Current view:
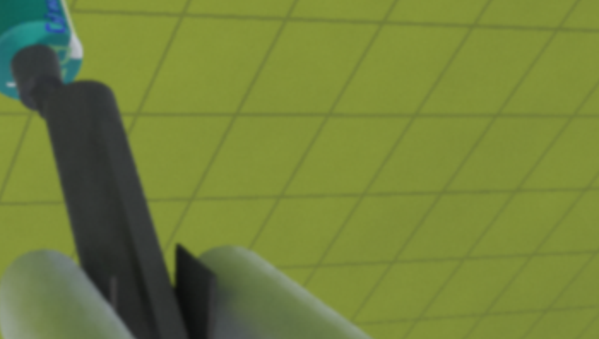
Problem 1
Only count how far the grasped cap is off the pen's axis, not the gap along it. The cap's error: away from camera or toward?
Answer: Toward the camera.
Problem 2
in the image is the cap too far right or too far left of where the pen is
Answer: too far right
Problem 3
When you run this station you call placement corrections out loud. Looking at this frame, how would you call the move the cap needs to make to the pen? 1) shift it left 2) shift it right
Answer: 1
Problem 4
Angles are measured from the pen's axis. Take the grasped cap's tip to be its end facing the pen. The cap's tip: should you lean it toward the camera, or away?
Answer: away
